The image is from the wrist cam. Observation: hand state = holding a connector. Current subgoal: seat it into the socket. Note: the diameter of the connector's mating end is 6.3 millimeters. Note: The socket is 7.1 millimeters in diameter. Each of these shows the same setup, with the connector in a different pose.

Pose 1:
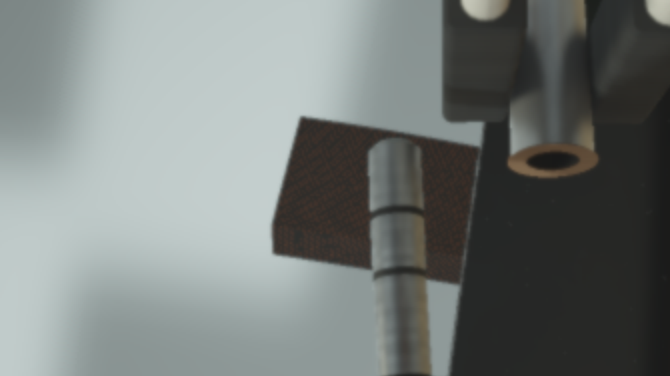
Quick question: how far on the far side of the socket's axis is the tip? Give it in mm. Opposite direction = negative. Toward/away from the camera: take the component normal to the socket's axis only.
-8.9
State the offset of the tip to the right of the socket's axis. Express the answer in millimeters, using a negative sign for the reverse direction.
-20.1

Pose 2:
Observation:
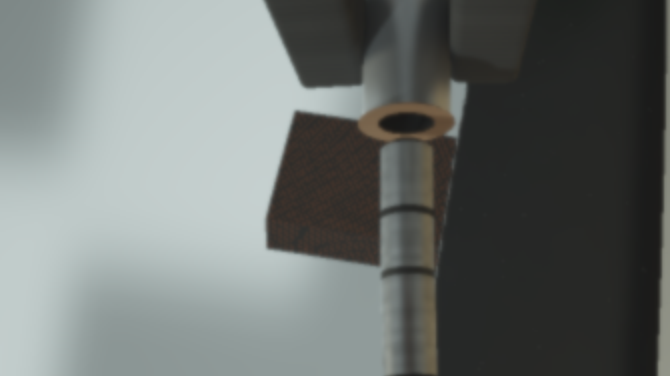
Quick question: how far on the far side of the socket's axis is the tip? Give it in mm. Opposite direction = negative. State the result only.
0.0
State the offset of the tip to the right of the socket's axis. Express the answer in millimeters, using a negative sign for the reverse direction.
0.0

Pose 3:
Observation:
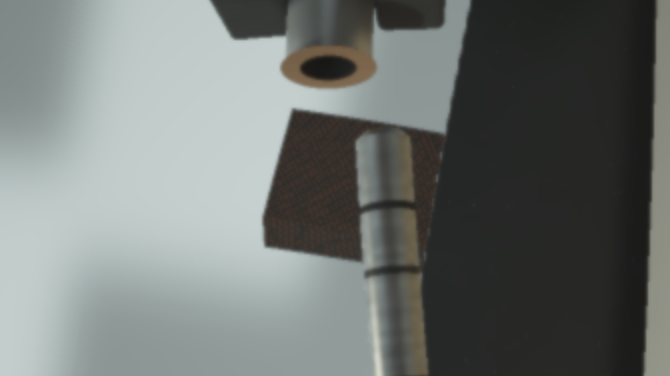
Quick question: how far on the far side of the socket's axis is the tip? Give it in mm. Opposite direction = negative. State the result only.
-3.1
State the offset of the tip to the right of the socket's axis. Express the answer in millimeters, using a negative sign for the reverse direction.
6.7

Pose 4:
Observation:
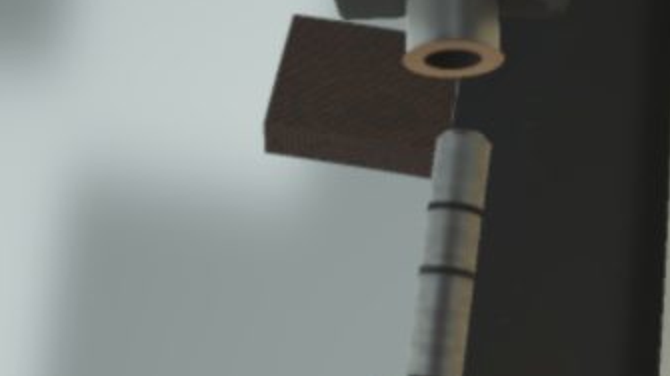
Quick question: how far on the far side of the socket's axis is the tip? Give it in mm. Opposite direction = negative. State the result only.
0.8
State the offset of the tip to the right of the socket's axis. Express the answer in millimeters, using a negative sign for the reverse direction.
1.3

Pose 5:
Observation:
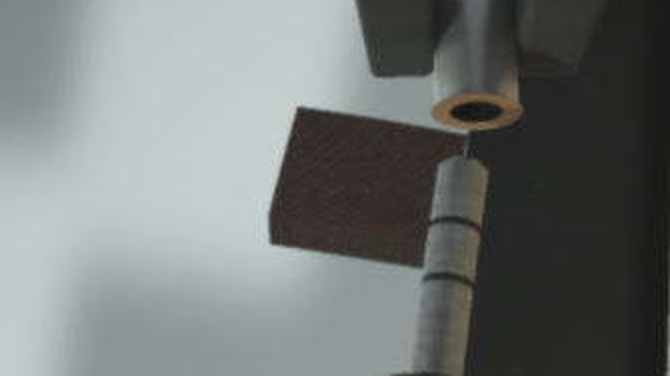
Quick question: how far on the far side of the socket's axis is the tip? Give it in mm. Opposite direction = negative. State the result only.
-0.2
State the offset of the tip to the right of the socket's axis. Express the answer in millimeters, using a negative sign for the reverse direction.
-1.8

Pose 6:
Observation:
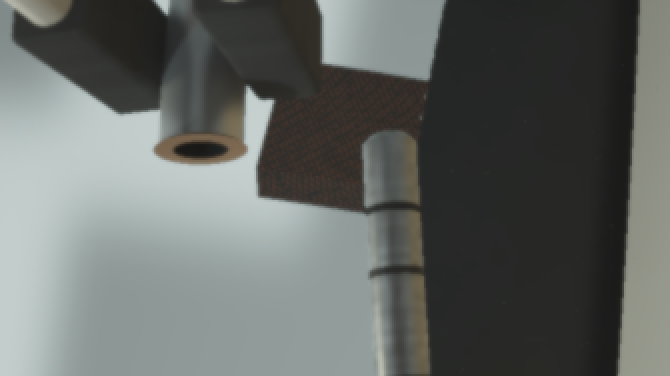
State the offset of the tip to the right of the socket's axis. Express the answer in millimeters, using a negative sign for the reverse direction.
23.0

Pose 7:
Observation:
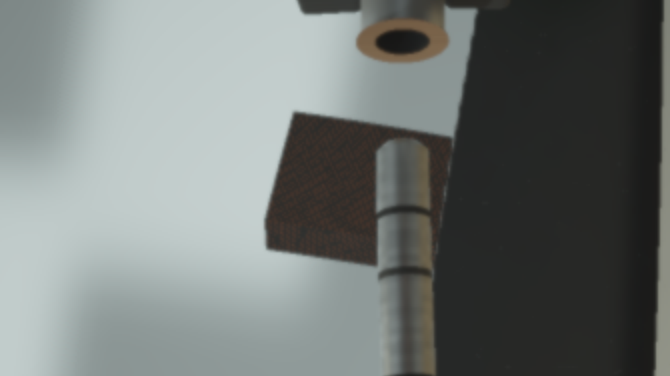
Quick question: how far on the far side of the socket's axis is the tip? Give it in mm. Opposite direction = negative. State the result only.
-0.1
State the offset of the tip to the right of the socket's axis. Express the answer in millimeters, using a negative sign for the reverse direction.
0.1

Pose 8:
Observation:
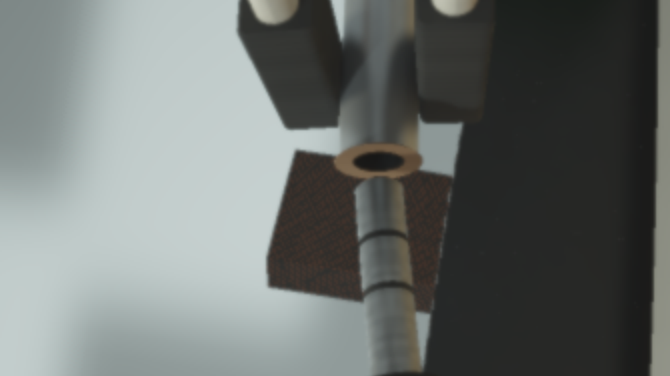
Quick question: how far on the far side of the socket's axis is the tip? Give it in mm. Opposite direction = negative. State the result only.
0.0
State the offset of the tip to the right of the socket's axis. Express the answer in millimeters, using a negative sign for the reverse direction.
0.0
